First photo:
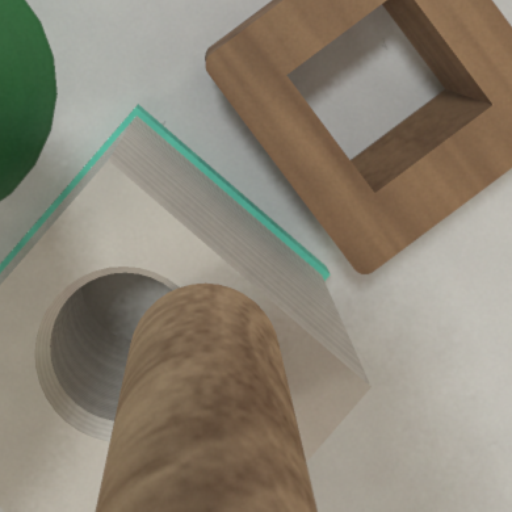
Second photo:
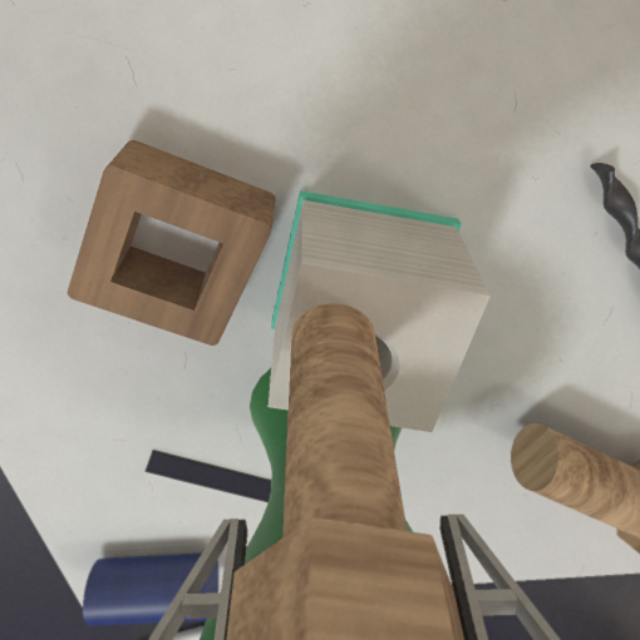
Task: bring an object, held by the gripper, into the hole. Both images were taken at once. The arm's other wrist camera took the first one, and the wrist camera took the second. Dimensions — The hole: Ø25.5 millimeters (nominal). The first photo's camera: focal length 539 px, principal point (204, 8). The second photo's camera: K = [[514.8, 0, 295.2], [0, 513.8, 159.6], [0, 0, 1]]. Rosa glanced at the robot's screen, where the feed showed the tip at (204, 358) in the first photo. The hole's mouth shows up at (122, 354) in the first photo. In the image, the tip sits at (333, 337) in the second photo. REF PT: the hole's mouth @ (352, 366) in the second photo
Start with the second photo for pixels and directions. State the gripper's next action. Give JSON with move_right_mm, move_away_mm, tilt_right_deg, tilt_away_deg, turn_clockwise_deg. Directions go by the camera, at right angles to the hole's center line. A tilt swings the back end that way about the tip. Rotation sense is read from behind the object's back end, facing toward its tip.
{"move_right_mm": 5.2, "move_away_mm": 12.7, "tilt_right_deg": 0, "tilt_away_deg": 0, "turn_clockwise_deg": 0}
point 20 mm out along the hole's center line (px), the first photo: (99, 453)
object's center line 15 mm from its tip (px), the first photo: (205, 429)
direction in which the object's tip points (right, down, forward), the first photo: [-0.01, 0.00, 1.00]
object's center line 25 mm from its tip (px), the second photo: (337, 406)
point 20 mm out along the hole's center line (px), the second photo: (357, 422)
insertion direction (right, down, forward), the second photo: [0.02, -0.41, 0.91]
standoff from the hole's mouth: 0.2 mm
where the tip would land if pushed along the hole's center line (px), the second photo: (333, 336)
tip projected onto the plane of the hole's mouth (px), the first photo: (204, 357)
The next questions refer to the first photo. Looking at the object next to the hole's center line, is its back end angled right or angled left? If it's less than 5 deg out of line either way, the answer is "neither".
neither
